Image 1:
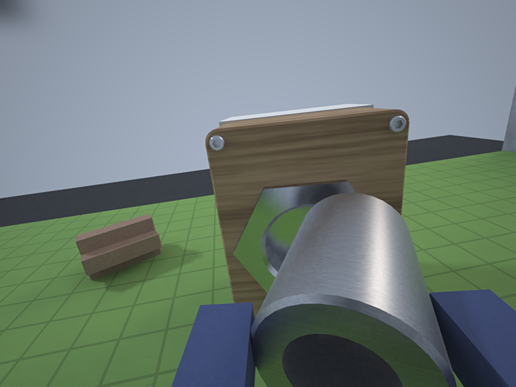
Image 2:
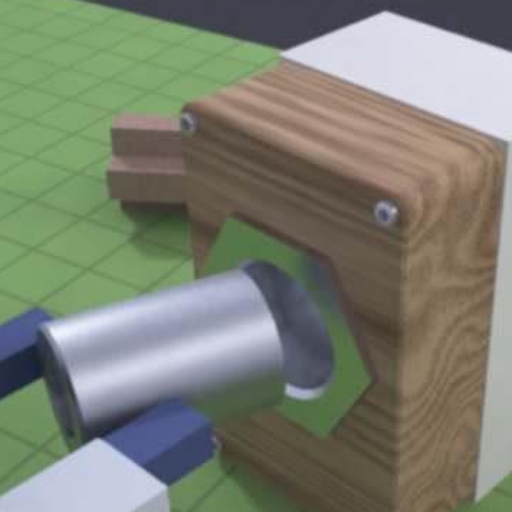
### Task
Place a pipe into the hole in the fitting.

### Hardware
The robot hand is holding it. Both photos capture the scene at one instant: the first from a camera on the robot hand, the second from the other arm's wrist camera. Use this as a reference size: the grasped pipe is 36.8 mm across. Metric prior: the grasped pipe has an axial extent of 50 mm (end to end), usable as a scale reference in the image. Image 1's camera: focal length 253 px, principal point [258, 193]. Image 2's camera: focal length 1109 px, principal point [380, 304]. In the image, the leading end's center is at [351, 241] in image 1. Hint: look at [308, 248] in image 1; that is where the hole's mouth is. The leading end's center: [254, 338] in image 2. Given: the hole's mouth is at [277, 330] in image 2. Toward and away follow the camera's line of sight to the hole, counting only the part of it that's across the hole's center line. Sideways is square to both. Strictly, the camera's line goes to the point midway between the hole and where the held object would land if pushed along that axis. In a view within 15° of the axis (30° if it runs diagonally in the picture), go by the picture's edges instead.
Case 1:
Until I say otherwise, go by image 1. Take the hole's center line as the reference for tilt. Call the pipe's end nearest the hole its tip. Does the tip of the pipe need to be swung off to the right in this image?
No.

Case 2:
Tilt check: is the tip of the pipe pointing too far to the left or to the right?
right

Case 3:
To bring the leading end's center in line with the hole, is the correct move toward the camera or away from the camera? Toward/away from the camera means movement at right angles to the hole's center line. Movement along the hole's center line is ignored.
Away

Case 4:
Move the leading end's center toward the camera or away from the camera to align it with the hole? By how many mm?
Away, 10.2 mm

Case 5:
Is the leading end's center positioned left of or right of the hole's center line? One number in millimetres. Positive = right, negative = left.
16.8

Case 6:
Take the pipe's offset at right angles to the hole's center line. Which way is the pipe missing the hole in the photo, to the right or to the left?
It's missing it to the right.
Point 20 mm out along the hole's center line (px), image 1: [316, 277]
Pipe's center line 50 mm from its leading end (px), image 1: [338, 377]
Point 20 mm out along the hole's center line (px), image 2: [224, 362]
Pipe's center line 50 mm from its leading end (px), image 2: [61, 398]
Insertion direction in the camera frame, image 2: [0.65, -0.42, 0.63]
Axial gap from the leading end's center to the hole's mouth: 20.3 mm
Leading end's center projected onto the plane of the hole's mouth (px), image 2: [309, 304]
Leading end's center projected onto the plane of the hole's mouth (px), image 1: [337, 216]
